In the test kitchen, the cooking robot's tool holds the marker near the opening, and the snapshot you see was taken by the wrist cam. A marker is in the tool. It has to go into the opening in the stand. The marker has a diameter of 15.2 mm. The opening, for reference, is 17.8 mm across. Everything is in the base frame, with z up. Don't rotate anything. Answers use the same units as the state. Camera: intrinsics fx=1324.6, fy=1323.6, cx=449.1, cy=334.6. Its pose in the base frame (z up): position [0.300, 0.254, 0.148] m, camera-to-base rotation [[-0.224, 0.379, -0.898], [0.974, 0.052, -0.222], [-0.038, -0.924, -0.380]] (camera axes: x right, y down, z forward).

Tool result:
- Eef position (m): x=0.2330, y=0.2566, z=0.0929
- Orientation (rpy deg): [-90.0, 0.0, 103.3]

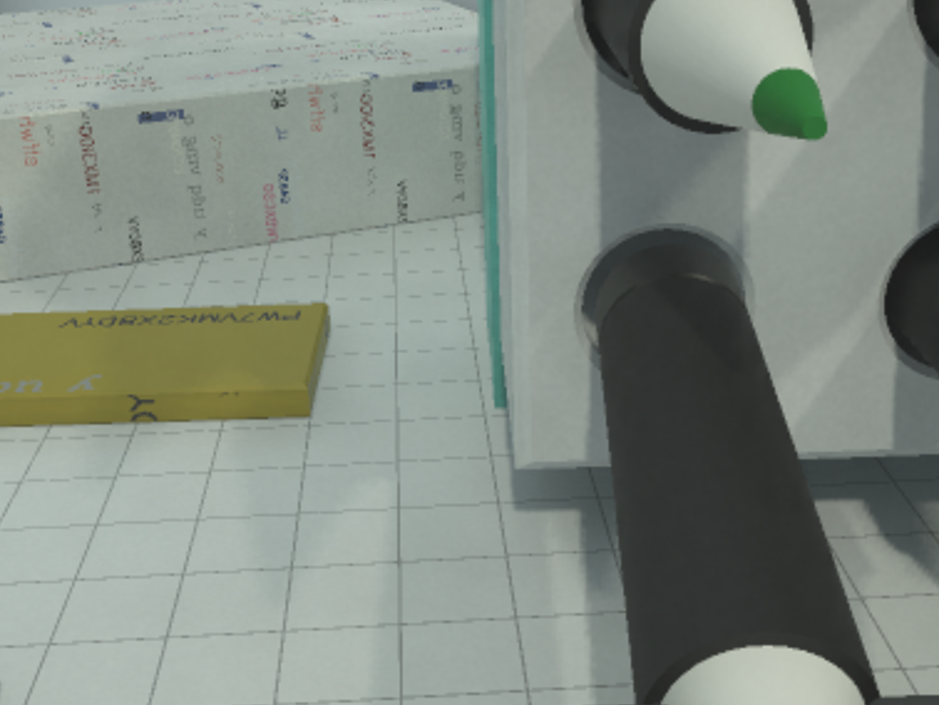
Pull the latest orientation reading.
[-90.0, 0.0, 103.3]

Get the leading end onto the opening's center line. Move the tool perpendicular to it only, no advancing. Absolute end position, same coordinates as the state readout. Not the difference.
x=0.2329, y=0.2570, z=0.0908
